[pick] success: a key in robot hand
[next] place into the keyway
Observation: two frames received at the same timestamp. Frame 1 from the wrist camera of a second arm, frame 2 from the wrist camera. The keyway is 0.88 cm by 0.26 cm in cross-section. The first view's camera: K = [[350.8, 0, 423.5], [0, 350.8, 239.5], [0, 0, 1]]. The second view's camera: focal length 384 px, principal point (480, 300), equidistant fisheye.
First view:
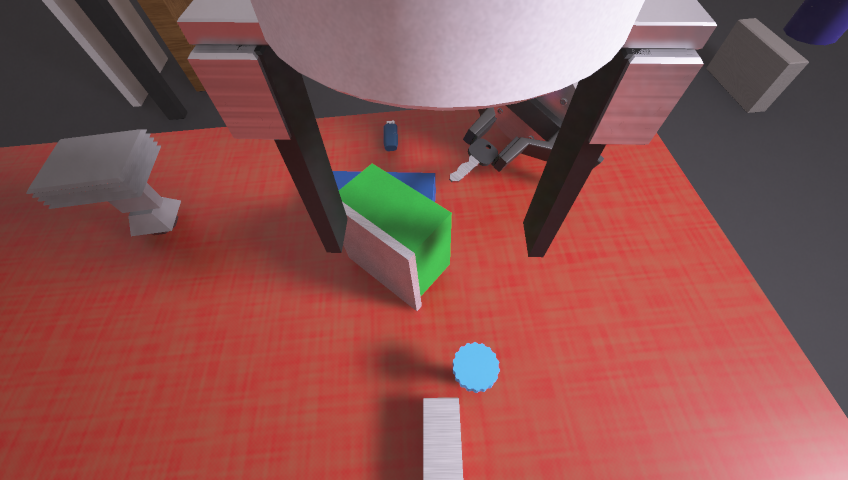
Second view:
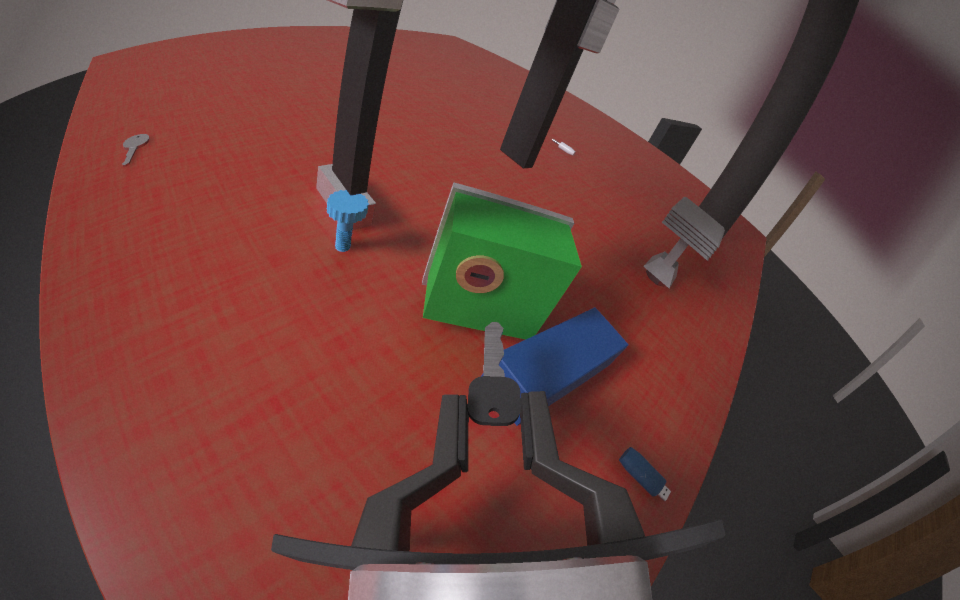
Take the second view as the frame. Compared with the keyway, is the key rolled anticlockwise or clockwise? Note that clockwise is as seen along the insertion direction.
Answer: Anticlockwise
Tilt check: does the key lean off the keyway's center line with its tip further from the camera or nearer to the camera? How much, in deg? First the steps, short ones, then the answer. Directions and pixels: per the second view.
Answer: Tip at (494, 323)
30 mm back along its center line: (494, 388)
If it were straight, that would be at (497, 387)
The difference has a component of 0.7 px further from the camera
At about 1.42 px/mm, that's 0.7 / 1.42 = 0.5 mm
Its rear end leans asin(0.5 / 30) = 1° that way, so its tip points nearer to the camera
Final answer: 1° nearer
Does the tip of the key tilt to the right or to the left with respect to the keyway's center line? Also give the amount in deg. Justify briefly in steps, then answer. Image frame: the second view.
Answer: Tip at (494, 323)
30 mm back along its center line: (494, 388)
If it were straight, that would be at (497, 387)
The difference has a component of 2.9 px to the left
At about 2.8 px/mm, that's 2.9 / 2.8 = 1.0 mm
Its rear end leans asin(1.0 / 30) = 2° that way, so its tip points to the right
Final answer: 2° right
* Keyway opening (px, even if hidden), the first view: (428, 215)
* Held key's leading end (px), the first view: (450, 180)
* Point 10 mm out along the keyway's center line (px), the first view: (439, 205)
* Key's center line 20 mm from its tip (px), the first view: (469, 163)
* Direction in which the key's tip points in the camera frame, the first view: [-0.67, 0.63, -0.40]
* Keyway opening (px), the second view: (479, 276)
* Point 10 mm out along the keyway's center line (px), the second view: (479, 291)
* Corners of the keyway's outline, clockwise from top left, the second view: (471, 272), (489, 276), (487, 280), (469, 276)
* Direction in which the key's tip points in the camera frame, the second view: [0.03, -0.73, 0.68]
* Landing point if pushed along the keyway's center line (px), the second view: (493, 274)
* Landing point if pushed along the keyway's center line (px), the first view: (421, 208)
